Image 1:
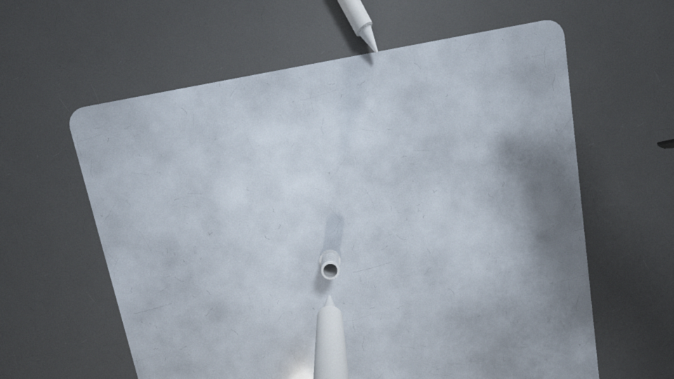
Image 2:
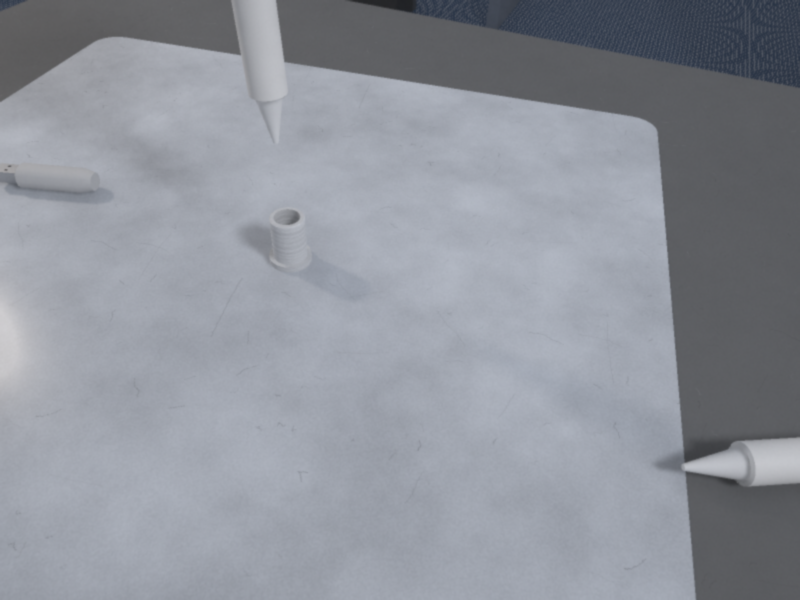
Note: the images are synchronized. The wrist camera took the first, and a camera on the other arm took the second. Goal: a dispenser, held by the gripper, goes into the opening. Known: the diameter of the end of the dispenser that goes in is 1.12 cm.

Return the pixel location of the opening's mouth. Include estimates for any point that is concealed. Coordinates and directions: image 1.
(330, 270)

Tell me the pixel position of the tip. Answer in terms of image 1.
(329, 296)

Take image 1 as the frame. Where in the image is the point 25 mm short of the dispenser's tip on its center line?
(329, 321)

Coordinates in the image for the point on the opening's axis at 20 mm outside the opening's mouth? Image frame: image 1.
(330, 281)

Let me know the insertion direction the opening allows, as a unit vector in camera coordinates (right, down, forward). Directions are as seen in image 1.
[-0.02, -0.08, 1.00]

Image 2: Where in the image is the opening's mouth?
(286, 217)

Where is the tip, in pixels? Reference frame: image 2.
(275, 142)

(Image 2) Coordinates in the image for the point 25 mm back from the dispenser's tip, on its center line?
(266, 83)

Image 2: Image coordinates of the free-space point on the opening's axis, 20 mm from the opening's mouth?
(283, 179)

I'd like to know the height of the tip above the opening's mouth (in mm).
36.0

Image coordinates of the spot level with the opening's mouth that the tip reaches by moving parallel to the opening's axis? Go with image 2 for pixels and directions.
(283, 213)

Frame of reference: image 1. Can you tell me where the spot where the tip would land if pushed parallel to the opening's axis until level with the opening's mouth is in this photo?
(328, 274)

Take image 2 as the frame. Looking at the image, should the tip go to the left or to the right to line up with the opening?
Right

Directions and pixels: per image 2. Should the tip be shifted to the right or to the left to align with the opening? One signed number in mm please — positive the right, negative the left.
1.6

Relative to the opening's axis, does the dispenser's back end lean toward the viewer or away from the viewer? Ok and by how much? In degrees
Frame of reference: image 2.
2° away

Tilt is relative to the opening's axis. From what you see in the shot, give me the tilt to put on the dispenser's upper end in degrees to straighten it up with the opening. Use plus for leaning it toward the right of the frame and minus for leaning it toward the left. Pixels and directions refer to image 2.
3°

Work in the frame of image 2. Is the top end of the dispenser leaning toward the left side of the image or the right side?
Left side

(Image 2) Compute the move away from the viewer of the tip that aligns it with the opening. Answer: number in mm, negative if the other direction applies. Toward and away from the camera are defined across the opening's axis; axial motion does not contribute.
-2.9

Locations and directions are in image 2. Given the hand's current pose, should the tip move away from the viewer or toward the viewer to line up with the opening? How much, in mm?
2.9 mm toward

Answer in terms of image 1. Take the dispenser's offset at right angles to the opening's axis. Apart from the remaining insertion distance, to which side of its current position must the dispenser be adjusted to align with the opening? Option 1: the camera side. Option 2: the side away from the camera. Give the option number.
1
